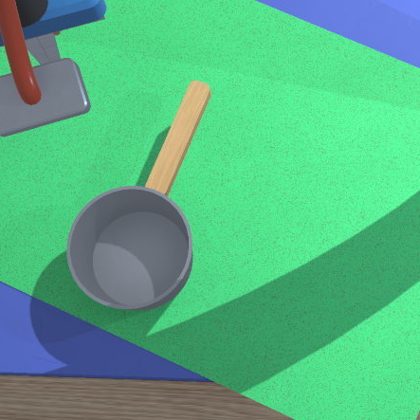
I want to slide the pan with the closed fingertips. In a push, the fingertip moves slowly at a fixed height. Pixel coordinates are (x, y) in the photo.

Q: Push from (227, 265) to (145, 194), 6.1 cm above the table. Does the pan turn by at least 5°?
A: Yes
